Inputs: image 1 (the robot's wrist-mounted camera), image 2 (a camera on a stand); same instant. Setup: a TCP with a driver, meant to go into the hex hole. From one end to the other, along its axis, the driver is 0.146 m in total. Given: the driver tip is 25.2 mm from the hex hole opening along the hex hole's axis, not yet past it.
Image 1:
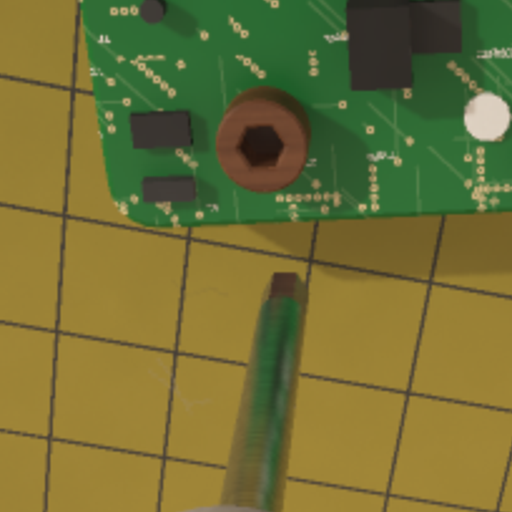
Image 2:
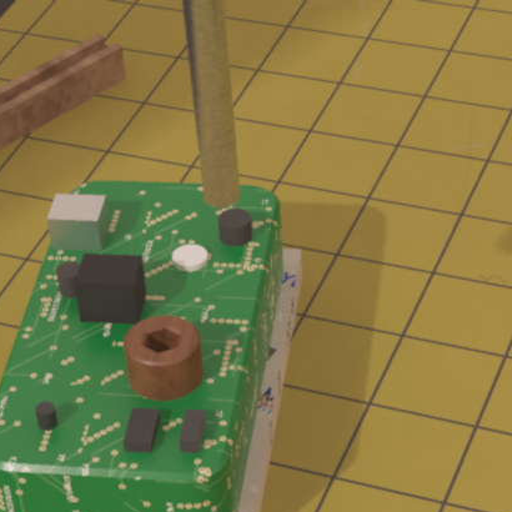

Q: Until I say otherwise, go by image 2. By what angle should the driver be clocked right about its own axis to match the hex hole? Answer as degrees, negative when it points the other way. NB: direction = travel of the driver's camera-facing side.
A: 3
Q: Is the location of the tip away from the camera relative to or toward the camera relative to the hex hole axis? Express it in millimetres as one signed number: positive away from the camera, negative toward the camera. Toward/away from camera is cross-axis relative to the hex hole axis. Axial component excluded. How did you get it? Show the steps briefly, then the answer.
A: Image 2: tip at (222, 199), hex hole at (161, 338)
Image 1: tip at (286, 291), hex hole at (261, 148)
Let g be the gap along the axis, d the offset away from image 2's camera, and s the offset to the right in image 2
s ≈ 11.6 mm
In image 2 it looks 20.1 mm out along the axis: 0.77 g + 0.64 d - 0.02 s = 20.1
In image 1 it looks 7.9 mm across the axis (right is positive): 0.82 d + 0.57 s = 7.9
Solving: g = 25.1 mm, d = 1.6 mm
Answer: 1.6
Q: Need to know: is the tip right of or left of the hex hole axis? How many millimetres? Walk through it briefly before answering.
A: Tip at (222, 199), hex hole at (161, 338)
Gap along the axis ≈ 25.2 mm
Pushed straight in, it lands at (232, 325)
Its miss has a component of 71.5 px right
Scale that way ≈ 6.15 px/mm
Offset = 71.5 / 6.15 = 11.6 mm
Answer: 11.6 mm right
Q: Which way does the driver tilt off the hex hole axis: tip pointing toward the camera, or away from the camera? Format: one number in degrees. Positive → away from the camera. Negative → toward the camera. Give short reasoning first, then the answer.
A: If it were straight, the driver would be seen about 54° from end-on
It's seen about 55° from end-on
Its rear end leans 55 - 54 = 1° away from the camera, so its tip points toward the camera
Answer: -1
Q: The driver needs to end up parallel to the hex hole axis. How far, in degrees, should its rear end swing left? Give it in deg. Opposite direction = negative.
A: -1
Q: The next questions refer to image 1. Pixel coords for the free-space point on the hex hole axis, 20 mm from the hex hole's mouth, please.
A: (248, 192)
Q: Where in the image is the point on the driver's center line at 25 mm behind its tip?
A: (273, 367)
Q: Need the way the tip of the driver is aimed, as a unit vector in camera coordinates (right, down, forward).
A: [-0.02, -0.52, 0.86]
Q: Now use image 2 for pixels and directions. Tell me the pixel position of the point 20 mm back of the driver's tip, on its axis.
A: (211, 85)
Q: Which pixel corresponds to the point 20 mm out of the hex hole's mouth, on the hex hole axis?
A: (150, 239)
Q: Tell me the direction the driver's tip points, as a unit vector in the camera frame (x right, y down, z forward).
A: [0.08, 0.73, 0.67]
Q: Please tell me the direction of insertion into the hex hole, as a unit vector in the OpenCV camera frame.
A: [0.06, 0.72, 0.69]
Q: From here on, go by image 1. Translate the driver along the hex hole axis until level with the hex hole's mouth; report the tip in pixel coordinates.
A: (298, 226)
